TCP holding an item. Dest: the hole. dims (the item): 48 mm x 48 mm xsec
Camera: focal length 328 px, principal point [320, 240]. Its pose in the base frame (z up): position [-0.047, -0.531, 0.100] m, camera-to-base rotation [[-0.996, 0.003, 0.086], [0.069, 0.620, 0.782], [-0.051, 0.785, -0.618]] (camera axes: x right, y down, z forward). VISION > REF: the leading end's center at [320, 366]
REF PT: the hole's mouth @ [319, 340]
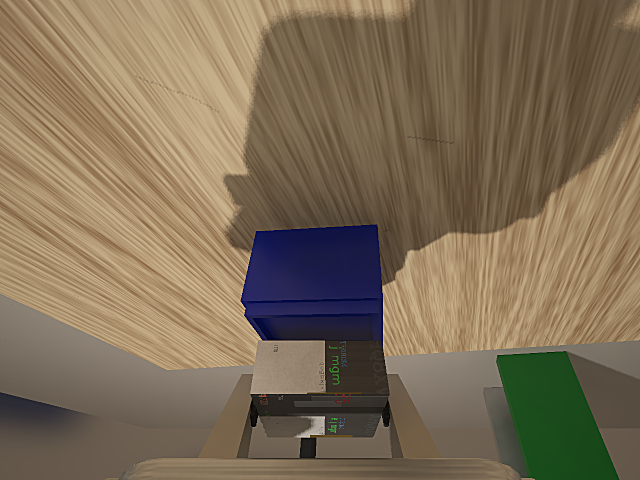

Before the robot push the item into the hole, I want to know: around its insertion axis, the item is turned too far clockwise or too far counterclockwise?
Too far clockwise

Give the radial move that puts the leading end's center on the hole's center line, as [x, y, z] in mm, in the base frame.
[0.8, -1.3, 0.0]

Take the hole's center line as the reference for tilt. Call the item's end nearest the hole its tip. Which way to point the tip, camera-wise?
Toward the camera.

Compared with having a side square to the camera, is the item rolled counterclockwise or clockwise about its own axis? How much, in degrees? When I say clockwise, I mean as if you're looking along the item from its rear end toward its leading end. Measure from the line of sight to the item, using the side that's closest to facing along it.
0°

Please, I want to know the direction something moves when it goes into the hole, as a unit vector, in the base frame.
[0.00, 0.00, -1.00]

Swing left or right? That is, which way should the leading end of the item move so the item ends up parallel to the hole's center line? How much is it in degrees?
right, 3°

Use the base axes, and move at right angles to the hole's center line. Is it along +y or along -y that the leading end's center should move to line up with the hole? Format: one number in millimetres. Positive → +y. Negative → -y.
-1.3
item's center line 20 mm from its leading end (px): [320, 416]
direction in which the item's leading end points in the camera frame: [0.00, -0.70, 0.72]
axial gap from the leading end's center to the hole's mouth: 11.4 mm
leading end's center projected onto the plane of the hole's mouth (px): [321, 341]
